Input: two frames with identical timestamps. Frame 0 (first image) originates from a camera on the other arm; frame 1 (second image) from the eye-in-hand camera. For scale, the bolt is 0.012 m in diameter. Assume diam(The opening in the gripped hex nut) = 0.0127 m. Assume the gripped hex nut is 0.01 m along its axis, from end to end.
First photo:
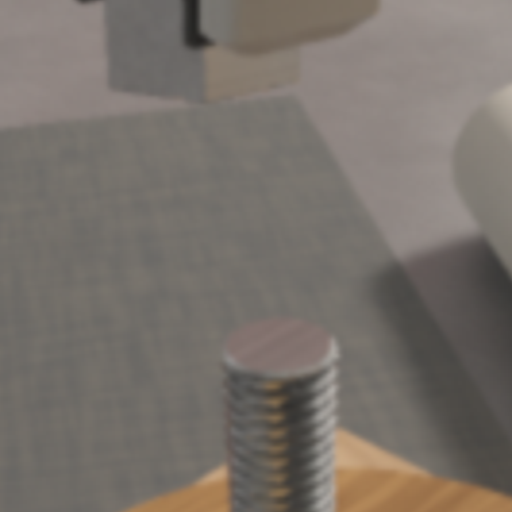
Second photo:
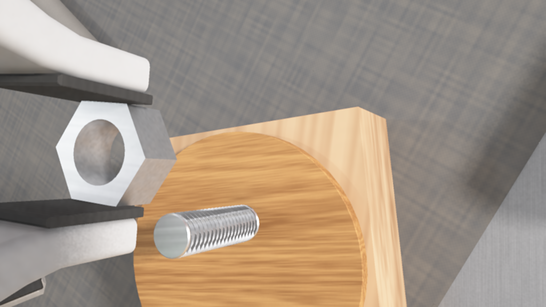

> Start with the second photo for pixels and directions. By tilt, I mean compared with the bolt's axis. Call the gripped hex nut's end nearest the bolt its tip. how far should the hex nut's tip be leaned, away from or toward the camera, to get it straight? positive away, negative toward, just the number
-3°
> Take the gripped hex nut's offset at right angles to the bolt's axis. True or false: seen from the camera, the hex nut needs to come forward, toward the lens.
False
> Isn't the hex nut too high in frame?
Yes
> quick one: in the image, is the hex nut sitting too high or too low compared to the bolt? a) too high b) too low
a
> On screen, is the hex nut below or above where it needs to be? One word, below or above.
above
